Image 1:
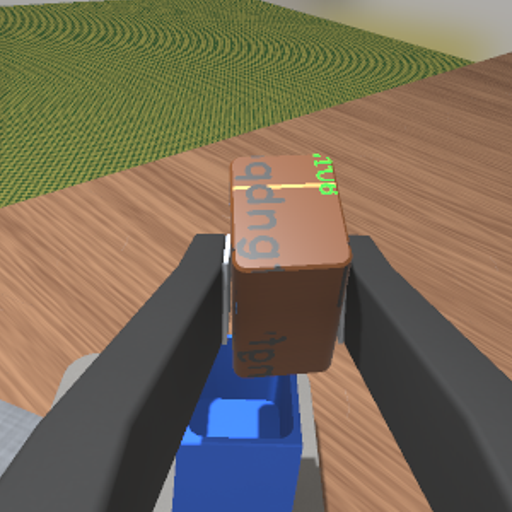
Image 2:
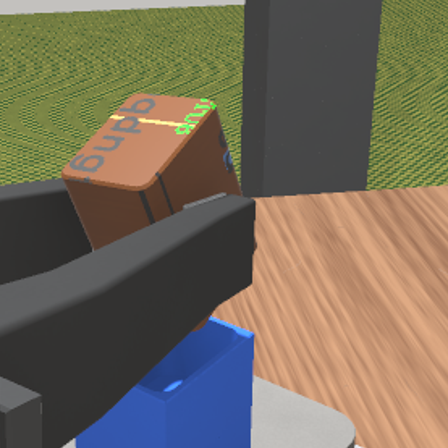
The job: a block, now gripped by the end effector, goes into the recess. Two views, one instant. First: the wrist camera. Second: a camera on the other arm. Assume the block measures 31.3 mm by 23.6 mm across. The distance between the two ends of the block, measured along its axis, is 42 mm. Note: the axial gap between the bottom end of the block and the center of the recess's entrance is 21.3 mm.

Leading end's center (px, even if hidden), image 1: [278, 316]
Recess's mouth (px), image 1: [242, 383]
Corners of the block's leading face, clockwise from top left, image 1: [232, 269], [314, 264], [330, 370], [235, 377]
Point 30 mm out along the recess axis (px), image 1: [253, 288]
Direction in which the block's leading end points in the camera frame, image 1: [-0.07, 0.77, 0.63]
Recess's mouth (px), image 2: [164, 345]
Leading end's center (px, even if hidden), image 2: [189, 278]
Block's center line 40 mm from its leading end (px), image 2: [141, 145]
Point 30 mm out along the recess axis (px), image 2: [163, 238]
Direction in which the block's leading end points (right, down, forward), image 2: [0.28, 0.77, 0.57]
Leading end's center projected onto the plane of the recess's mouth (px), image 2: [189, 353]
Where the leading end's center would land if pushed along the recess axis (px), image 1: [269, 381]

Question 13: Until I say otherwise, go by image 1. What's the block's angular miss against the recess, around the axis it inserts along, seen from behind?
4 degrees counterclockwise

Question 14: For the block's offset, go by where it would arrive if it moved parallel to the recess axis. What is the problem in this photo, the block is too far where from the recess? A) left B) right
B

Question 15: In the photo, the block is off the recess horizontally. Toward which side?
The right side

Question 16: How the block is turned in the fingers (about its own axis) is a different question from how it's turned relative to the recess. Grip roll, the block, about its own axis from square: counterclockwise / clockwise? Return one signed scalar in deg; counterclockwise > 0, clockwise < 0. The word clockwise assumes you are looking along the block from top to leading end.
4

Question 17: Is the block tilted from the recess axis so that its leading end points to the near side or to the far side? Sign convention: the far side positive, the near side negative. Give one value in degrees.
20

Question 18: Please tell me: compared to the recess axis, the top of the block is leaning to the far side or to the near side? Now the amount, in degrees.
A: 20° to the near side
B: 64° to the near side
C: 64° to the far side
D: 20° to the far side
A

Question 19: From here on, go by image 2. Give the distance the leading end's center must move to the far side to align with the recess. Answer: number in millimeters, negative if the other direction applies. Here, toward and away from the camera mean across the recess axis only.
3.7

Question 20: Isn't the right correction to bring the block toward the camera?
No
